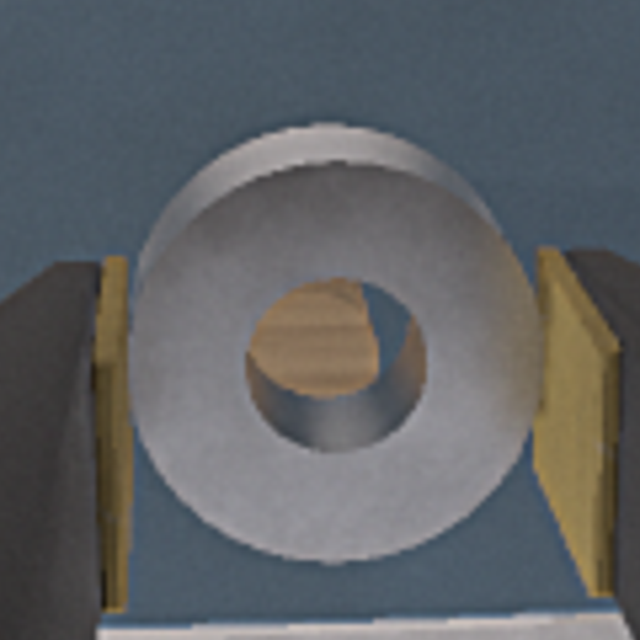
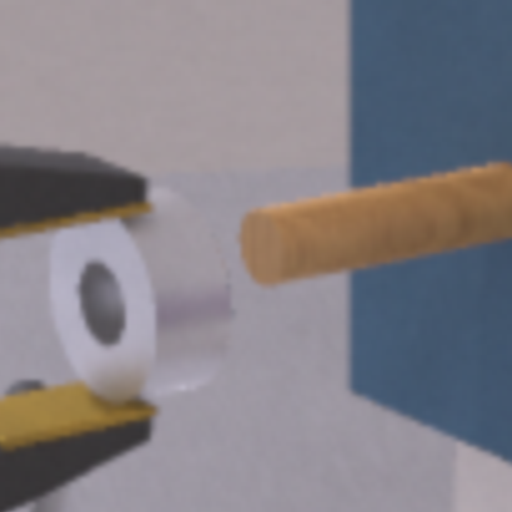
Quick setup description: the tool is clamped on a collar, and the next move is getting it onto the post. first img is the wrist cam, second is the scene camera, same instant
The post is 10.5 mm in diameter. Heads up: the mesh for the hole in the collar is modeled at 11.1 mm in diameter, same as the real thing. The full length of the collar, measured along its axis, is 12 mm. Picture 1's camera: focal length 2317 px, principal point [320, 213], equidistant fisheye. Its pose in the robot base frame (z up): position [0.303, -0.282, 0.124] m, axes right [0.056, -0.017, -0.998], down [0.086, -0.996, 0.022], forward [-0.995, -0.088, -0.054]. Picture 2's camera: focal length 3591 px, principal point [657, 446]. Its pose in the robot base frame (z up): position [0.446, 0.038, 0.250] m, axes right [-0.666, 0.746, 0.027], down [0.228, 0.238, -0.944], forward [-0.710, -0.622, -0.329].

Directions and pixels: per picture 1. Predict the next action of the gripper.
Shift the collar 2 mm to the left and 8 mm away from the viewer. Then guide it straight on.
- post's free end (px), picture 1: [308, 360]
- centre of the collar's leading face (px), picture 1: [325, 316]
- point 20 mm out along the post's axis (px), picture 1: [324, 446]
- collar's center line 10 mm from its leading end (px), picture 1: [335, 359]
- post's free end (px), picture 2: [261, 248]
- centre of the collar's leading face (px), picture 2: [178, 288]
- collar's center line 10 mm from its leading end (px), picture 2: [112, 301]
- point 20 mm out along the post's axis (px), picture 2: [134, 272]
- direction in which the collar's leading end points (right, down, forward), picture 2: [0.76, -0.19, 0.62]
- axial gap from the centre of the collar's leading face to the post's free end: 19 mm
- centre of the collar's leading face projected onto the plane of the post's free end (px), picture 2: [298, 264]
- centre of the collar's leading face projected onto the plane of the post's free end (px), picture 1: [310, 247]
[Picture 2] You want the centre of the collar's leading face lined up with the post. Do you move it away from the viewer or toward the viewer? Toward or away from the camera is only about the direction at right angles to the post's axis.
away
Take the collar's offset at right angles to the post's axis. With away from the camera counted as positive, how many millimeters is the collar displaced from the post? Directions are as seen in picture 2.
-8 mm
